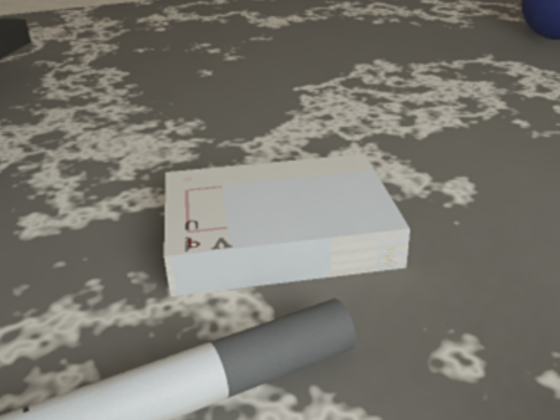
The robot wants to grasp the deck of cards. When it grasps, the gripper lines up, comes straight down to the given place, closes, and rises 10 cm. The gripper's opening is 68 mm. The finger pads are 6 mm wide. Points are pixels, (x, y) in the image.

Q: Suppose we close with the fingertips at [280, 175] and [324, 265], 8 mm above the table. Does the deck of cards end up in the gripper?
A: Yes.
